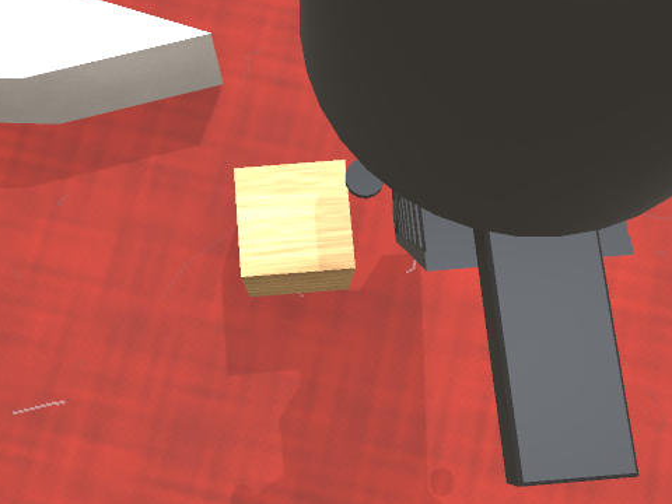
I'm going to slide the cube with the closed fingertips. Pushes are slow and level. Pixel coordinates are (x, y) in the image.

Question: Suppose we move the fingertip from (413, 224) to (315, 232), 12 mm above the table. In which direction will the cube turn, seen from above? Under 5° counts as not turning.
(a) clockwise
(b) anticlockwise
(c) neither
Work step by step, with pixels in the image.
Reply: In the image, it goes mostly left.
The center of mass is at (294, 232).
The push's line passes through the center of mass.
Pushing left, through the center of mass, slides it with almost no turn.
Answer: c
